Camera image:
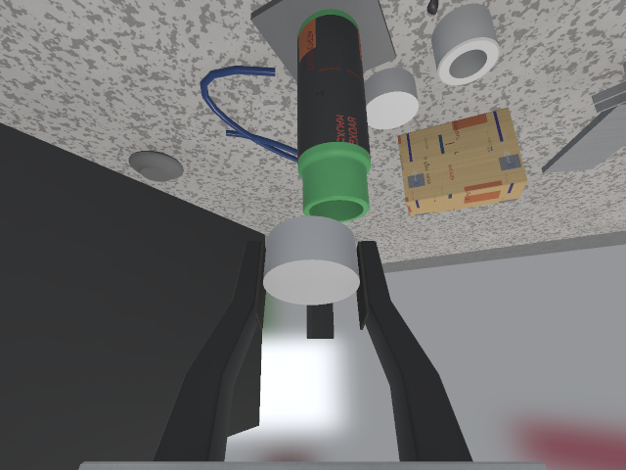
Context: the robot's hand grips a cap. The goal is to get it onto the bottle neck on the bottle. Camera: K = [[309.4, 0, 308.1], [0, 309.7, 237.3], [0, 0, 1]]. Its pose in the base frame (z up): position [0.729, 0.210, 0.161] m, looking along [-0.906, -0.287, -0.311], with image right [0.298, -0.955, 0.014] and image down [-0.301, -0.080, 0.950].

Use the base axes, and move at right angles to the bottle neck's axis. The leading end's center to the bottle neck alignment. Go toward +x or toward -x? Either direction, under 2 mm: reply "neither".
-x
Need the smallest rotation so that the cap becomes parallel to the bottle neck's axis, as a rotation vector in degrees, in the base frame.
[6, -17, 0]
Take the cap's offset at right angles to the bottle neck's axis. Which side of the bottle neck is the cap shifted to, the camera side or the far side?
The camera side, 8.2 mm.
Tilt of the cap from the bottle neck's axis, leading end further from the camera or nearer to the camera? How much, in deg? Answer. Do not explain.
Further, 18°
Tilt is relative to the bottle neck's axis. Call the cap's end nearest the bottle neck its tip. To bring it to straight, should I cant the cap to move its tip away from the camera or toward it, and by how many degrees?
Tip toward the camera, 18°
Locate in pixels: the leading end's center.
(311, 243)
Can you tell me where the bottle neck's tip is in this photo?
(336, 211)
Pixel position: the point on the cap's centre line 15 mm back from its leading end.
(311, 276)
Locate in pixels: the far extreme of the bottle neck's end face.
(335, 222)
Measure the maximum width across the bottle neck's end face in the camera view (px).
64 px
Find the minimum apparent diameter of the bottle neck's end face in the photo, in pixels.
25 px
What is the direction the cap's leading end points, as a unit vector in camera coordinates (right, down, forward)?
[0.00, -0.81, 0.59]
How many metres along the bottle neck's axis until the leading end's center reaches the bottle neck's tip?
0.0173 m
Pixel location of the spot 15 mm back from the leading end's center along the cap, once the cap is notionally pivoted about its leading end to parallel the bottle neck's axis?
(311, 280)
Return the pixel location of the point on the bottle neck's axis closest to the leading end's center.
(337, 248)
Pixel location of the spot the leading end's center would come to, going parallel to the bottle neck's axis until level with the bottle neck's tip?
(310, 204)
